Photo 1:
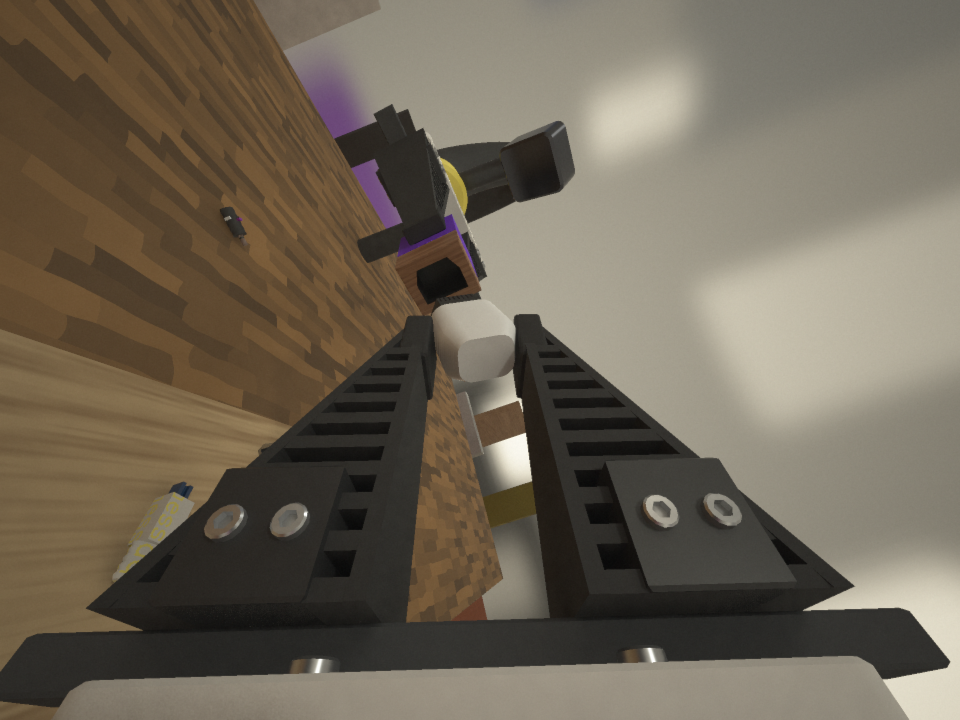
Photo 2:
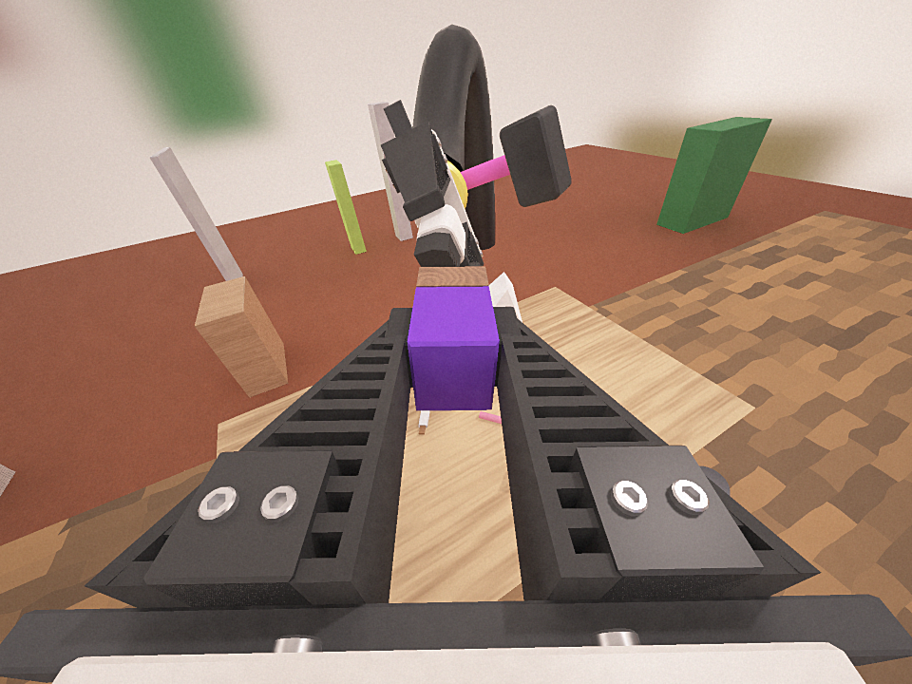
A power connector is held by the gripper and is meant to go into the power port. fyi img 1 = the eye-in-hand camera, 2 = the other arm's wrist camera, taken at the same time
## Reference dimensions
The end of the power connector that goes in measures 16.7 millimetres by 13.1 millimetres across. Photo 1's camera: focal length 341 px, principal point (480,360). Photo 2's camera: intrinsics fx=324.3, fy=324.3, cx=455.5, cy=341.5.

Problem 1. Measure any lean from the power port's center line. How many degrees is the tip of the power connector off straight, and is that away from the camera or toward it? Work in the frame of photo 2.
12°, away from the camera

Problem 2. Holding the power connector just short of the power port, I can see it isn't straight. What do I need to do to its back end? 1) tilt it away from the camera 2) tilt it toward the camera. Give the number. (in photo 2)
1

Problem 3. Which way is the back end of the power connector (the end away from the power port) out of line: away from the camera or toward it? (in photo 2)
Toward it

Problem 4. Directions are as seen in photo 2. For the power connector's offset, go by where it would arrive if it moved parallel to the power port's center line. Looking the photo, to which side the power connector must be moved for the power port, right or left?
Right

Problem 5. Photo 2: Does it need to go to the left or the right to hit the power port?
right

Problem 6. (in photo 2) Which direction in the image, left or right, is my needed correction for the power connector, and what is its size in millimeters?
Right, 6 mm

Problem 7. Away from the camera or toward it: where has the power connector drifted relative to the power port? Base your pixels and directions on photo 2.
Toward it

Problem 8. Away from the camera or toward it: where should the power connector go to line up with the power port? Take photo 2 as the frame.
Away from it

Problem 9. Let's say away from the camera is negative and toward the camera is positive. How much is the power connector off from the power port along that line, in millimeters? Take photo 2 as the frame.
+2 mm

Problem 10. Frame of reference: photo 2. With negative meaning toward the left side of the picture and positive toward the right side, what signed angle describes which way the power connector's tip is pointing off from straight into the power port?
-3°

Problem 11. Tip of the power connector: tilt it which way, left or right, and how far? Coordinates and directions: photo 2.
3° to the right
